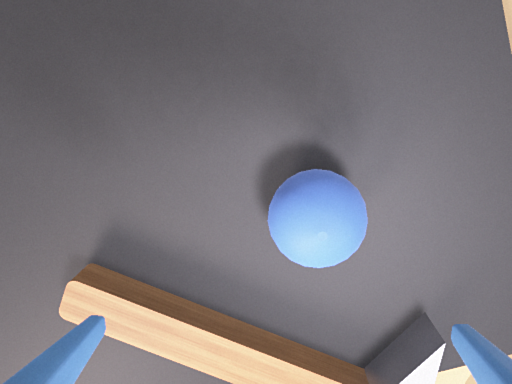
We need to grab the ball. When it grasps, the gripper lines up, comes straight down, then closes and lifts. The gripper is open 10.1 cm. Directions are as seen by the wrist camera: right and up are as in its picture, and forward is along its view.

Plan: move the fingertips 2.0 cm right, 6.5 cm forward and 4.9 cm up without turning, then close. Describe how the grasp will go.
A finger catches its edge, and pushes it aside.
